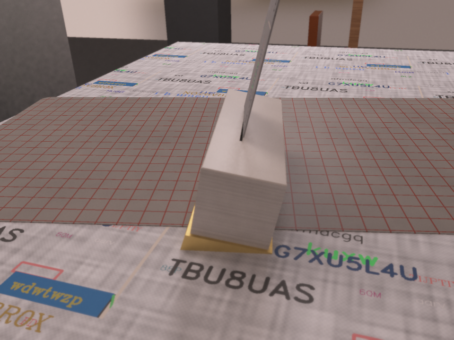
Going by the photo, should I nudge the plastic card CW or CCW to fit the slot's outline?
Nudge it 3° CW.

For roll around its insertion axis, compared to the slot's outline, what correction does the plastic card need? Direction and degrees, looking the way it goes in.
Clockwise 3°

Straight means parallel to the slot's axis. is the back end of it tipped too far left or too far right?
right

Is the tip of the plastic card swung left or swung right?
It's swung left.
